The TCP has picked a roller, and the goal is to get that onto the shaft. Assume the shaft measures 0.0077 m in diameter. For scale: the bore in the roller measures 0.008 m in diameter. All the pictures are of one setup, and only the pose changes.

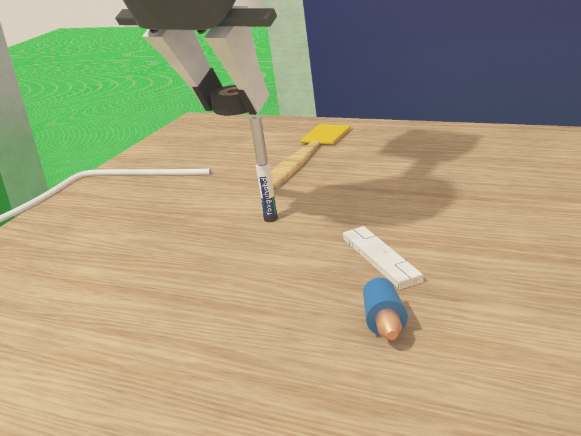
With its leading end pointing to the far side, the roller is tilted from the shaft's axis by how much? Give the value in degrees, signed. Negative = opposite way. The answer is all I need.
-1
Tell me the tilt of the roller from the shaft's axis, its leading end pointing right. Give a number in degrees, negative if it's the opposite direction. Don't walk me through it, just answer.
-1
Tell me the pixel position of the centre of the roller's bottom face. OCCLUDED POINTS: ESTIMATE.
(235, 108)
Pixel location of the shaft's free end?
(254, 115)
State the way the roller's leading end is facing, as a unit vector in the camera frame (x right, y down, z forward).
[0.11, 0.90, 0.42]

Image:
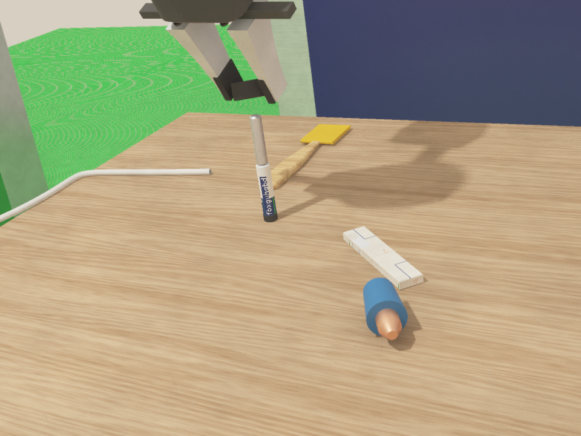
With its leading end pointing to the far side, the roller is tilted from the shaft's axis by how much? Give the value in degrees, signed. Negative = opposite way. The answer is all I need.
-17
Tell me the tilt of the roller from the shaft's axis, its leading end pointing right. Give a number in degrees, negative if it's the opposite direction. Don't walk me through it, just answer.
1
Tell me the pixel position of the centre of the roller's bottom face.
(255, 97)
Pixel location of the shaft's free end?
(254, 115)
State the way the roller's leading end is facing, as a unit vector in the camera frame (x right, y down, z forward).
[0.17, 0.97, 0.16]

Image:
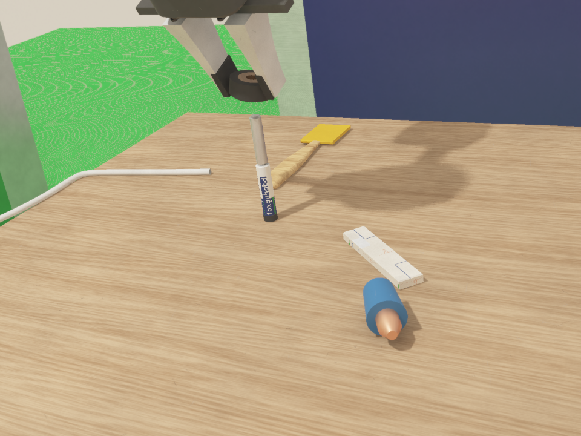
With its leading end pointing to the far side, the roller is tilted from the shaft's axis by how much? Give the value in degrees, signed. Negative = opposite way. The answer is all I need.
6
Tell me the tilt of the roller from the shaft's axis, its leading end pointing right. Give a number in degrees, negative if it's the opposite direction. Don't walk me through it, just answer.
-11
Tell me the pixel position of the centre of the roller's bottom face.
(251, 94)
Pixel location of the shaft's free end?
(254, 115)
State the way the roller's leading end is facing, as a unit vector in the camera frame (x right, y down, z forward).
[-0.07, 0.86, 0.51]

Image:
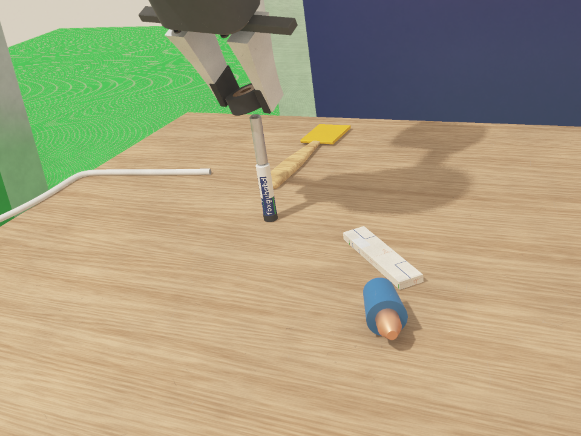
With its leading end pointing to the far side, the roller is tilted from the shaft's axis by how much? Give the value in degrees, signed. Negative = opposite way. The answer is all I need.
-3
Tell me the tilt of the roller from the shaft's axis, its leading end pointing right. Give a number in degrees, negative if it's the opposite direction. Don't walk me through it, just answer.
15
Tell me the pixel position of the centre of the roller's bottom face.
(252, 105)
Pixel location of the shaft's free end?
(254, 115)
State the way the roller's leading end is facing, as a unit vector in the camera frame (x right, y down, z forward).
[0.38, 0.84, 0.38]

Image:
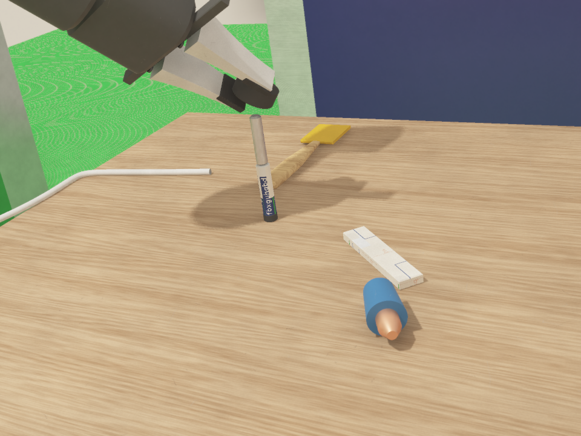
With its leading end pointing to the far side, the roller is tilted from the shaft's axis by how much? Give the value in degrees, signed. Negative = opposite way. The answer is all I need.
8
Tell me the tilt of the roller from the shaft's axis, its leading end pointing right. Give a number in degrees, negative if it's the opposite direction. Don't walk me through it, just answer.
-31
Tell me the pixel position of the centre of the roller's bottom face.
(252, 97)
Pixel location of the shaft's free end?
(254, 115)
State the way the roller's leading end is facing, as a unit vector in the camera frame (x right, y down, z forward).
[-0.41, 0.79, 0.45]

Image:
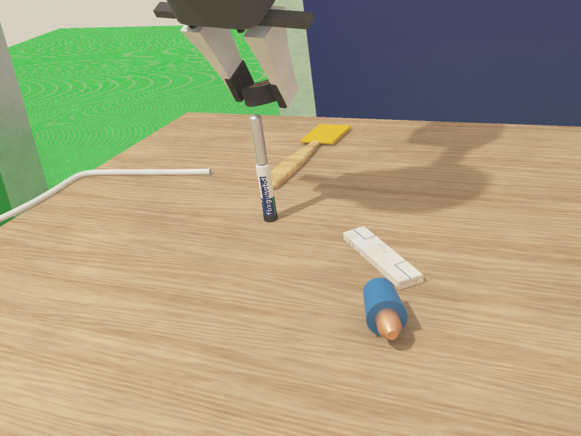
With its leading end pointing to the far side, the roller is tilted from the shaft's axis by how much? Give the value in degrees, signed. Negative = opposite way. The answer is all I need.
-9
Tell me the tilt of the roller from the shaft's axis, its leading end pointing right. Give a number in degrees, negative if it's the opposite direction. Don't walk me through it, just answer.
7
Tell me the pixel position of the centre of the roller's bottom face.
(267, 100)
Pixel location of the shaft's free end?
(254, 115)
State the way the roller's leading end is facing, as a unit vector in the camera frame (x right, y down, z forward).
[0.25, 0.92, 0.29]
